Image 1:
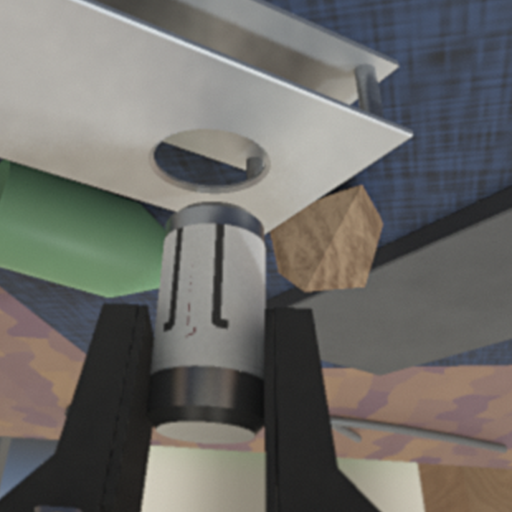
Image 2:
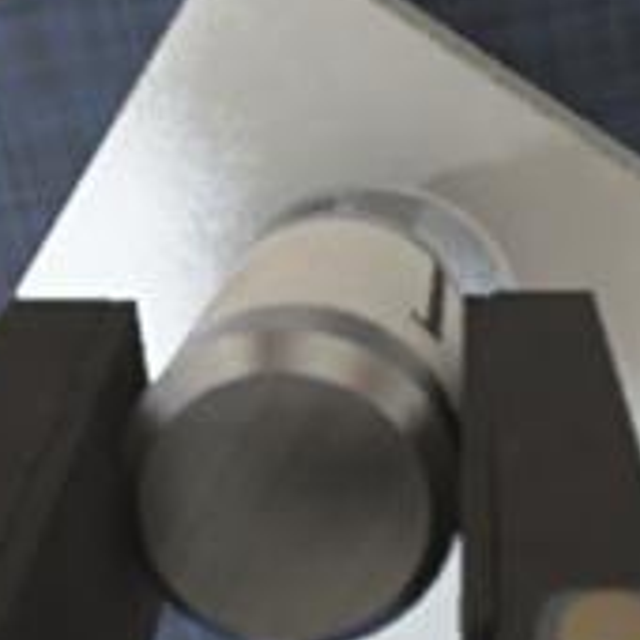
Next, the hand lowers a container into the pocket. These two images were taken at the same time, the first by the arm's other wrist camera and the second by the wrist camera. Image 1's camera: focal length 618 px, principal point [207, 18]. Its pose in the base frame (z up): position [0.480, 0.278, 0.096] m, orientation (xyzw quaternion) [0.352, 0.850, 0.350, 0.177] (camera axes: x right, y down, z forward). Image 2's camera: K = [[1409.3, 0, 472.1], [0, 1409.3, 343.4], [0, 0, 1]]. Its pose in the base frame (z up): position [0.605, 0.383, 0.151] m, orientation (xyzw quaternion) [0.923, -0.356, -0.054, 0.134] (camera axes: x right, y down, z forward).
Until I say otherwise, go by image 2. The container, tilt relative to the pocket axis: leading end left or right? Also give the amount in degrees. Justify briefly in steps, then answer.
Leading end at [344, 327]
30 mm back along its center line: [303, 451]
If it were straight, that would be at [303, 451]
The difference has a component of 0.0 px right
At about 15.1 px/mm, that's 0.0 / 15.1 = 0.0 mm
Its back end leans asin(0.0 / 30) = 0° that way
So: 0°

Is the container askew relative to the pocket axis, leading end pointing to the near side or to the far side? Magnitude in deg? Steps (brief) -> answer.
If it were straight, the container would be seen about 17° from end-on
It's seen about 17° from end-on
Its back end leans 17 - 17 = 0°
So: 0°

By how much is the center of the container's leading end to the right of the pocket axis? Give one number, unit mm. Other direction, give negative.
-2.7

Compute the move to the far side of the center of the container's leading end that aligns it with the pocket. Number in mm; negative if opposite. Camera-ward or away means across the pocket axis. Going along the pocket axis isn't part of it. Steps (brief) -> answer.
Image 2: leading end at [344, 327], pocket at [375, 326]
Image 1: leading end at [215, 220], pocket at [209, 163]
Let g be the gap along the axis, d the offset away from image 2's camera, and s the offset to the right in image 2
s ≈ -2.7 mm
In image 2 it looks 0.7 mm out along the axis: 0.28 g + 0.96 d + 0.03 s = 0.7
In image 1 it looks 12.1 mm out along the axis: 0.86 g - 0.5 d - 0.1 s = 12.1
Solving: g = 12.2 mm, d = -2.7 mm
So: 2.7
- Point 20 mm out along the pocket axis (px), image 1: [204, 248]
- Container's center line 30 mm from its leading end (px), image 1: [208, 371]
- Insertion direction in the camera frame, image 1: [0.05, -0.72, 0.69]
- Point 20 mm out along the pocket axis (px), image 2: [358, 393]
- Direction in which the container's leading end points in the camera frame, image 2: [0.00, -0.29, 0.96]
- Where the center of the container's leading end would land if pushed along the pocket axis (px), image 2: [356, 292]
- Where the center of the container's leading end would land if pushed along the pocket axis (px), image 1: [217, 171]
